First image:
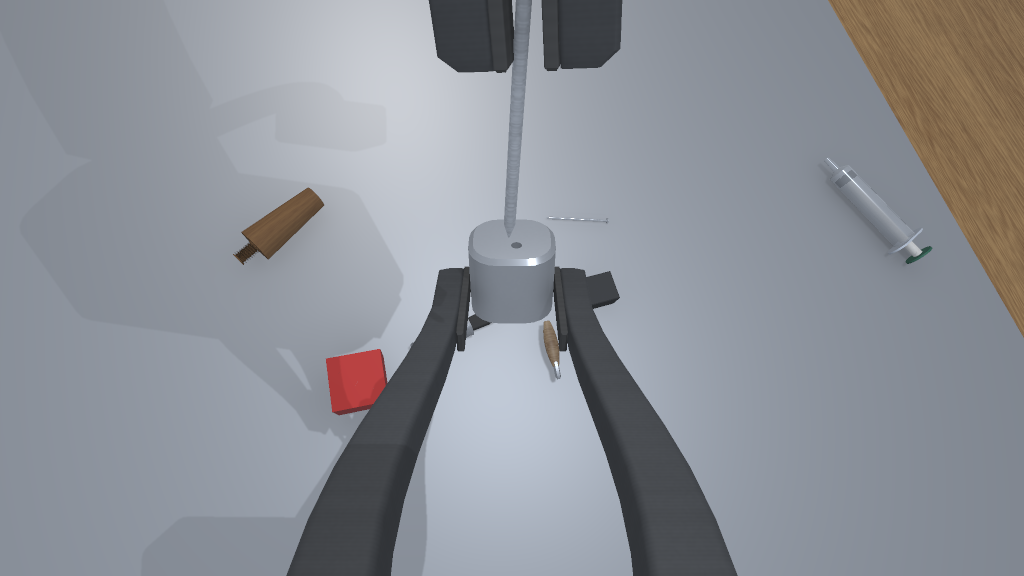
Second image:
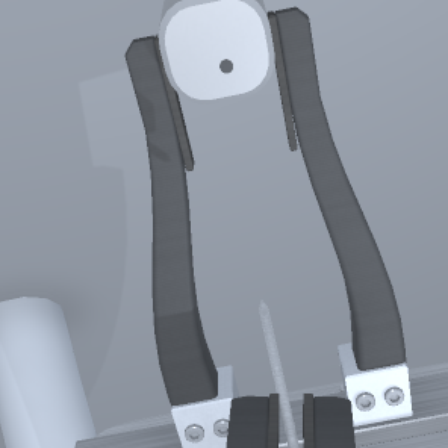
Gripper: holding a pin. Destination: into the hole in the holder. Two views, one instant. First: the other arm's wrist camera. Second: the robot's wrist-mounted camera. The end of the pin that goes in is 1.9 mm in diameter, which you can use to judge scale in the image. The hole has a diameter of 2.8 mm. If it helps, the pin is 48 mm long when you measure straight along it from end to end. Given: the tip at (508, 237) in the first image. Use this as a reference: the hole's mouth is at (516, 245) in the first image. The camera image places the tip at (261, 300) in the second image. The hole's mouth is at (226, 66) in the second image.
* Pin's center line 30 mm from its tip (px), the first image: (520, 57)
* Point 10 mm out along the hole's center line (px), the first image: (516, 211)
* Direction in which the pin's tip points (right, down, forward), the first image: [-0.05, 0.69, 0.73]
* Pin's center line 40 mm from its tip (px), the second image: (291, 436)
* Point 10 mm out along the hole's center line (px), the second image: (227, 81)
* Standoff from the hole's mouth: 29 mm
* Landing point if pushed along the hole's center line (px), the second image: (254, 237)
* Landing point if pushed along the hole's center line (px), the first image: (509, 356)
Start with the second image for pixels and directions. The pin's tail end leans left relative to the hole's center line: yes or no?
No
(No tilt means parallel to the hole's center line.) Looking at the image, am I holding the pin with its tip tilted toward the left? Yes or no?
Yes
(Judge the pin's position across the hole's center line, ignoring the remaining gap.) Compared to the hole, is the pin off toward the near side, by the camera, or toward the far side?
Toward the far side, 38 mm.
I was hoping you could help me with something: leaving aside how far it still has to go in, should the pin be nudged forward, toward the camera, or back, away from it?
forward
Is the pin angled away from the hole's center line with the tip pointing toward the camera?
Yes
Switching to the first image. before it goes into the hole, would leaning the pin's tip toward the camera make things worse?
no
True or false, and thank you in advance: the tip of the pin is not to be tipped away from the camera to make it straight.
True
